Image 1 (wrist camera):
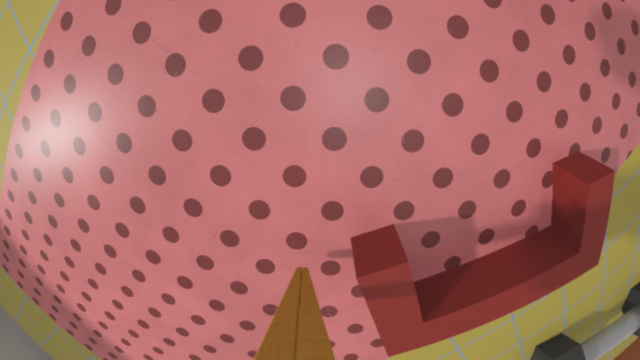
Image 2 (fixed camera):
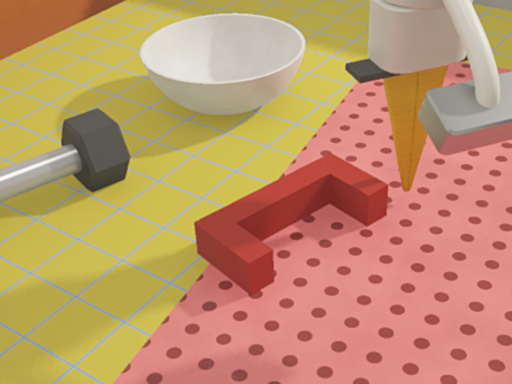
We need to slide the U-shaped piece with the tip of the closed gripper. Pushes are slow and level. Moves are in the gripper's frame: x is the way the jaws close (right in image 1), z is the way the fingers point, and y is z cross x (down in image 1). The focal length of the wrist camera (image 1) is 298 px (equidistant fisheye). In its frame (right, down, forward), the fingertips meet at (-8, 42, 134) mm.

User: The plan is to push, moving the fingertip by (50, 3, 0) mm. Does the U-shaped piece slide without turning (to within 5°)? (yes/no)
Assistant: yes

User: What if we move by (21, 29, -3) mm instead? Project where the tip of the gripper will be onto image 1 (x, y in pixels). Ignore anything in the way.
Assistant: (345, 315)

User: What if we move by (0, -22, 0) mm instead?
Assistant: (300, 231)

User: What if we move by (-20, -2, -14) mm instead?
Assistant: (254, 286)

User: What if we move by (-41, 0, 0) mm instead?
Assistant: (217, 267)

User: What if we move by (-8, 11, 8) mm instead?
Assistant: (287, 276)
